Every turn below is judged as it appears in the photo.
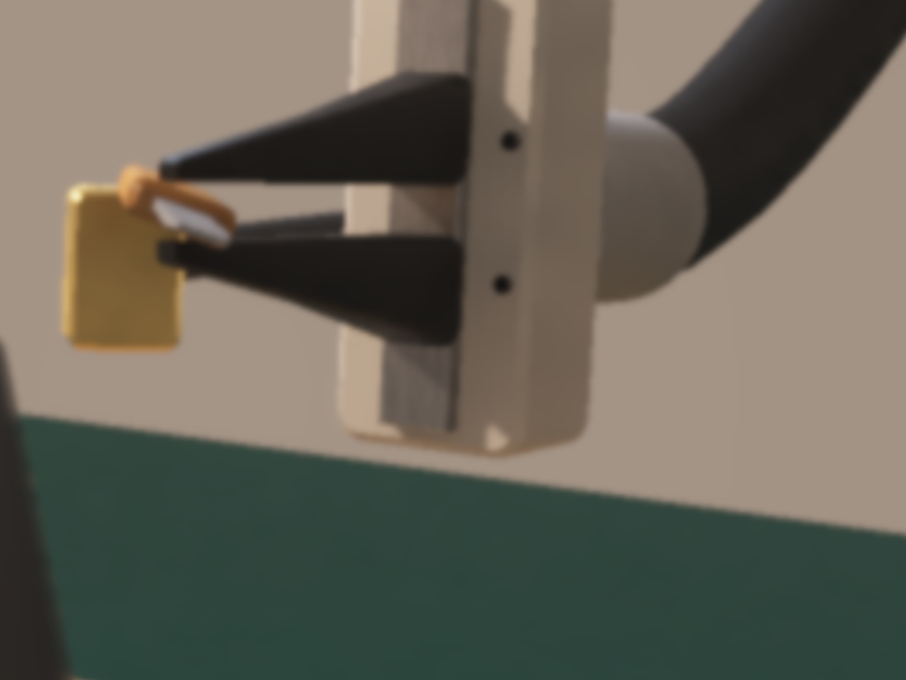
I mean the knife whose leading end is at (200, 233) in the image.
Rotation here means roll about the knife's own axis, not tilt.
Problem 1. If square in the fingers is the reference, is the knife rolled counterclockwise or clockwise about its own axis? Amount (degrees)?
Clockwise, 18 deg
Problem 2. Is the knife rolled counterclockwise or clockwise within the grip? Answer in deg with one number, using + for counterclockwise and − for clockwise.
-18
